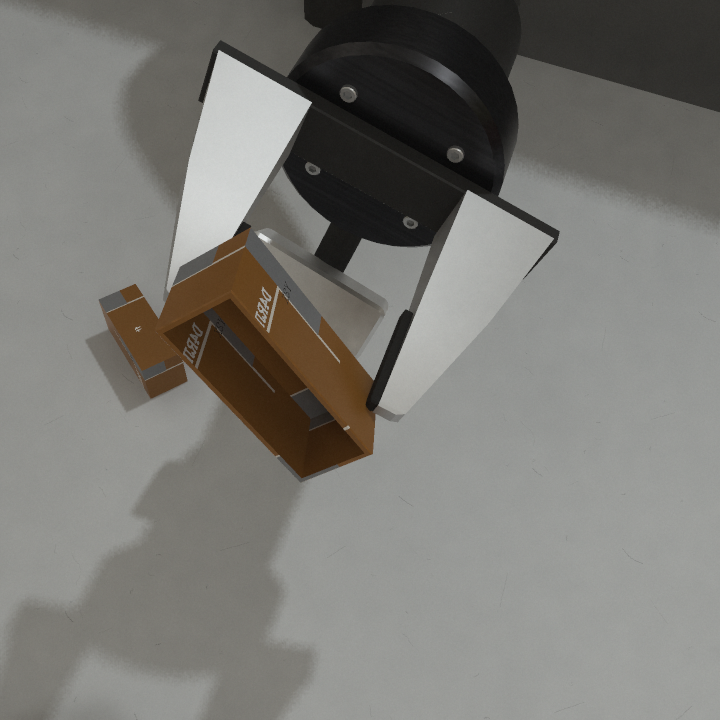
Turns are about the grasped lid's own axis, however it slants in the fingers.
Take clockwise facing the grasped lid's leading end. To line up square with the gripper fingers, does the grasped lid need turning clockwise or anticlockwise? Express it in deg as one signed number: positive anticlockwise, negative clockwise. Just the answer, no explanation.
32
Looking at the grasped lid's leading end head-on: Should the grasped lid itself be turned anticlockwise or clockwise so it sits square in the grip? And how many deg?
Anticlockwise, 32°
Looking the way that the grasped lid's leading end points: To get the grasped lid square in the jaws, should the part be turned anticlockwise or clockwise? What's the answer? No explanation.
Clockwise
